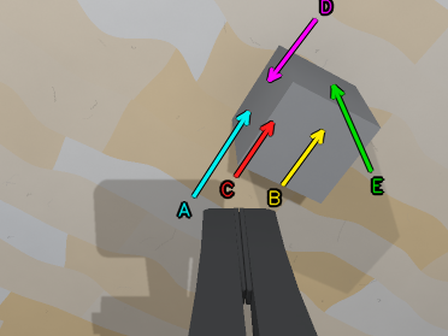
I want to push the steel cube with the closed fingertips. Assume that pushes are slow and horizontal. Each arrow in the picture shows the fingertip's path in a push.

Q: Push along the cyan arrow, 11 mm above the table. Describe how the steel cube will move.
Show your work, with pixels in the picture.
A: The push goes from [194, 195] to [247, 113].
In the picture, it goes mostly up.
The center of mass is at [299, 123]. Projected to the push's height, it's at [295, 111].
The push's line passes left of the center of mass.
Pushing up, left of the center of mass, turns it clockwise.
Answer: It slides, and turns clockwise by about 20° (seen from above).
